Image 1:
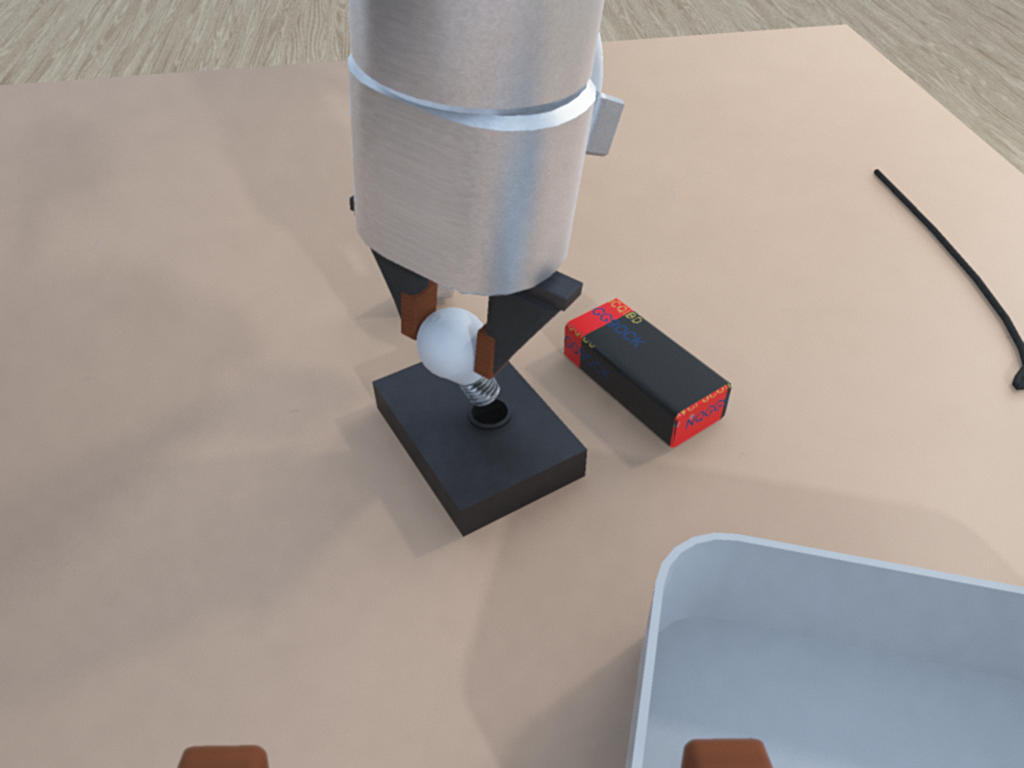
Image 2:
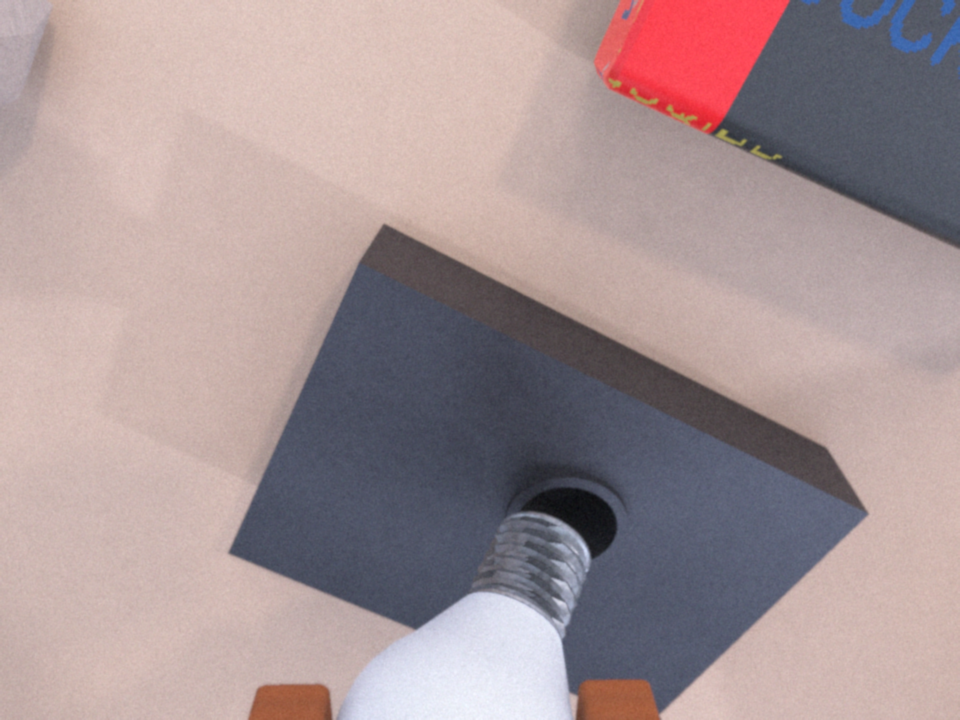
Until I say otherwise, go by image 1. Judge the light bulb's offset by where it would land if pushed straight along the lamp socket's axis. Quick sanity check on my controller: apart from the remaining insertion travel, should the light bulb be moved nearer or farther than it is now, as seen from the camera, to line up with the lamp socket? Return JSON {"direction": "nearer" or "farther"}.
{"direction": "nearer"}
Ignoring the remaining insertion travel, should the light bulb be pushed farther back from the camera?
No.
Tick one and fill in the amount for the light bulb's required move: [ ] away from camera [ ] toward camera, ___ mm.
Toward camera, 3.9 mm
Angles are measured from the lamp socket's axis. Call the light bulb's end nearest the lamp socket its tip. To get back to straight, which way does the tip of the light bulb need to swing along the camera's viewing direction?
Away from the camera
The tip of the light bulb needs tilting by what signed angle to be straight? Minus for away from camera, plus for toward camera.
-2°
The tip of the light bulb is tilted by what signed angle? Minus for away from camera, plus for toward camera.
+2°
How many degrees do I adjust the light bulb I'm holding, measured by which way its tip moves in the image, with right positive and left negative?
-22°
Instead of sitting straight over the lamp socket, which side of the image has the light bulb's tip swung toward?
Right
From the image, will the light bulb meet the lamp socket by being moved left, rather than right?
No
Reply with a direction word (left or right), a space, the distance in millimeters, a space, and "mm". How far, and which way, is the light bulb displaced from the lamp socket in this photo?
left 1.4 mm
